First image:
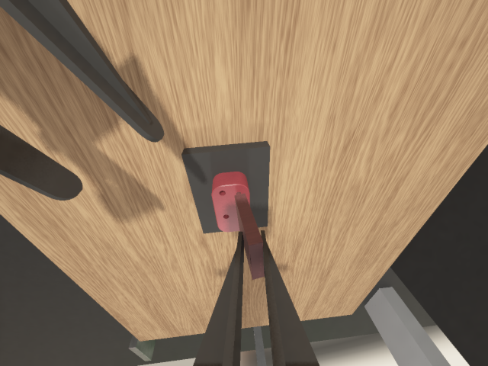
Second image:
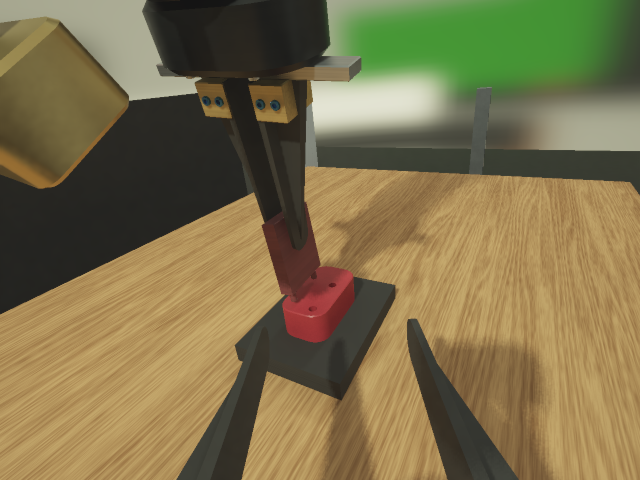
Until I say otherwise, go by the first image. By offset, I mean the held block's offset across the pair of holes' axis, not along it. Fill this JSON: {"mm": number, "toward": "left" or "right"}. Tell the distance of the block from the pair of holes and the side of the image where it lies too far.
{"mm": 14.8, "toward": "right"}

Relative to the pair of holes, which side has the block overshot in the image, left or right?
Right

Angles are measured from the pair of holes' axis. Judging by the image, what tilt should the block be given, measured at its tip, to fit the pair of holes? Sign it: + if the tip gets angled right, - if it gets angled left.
7°

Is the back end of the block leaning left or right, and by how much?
Right, 7°

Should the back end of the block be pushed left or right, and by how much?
Left, 7°
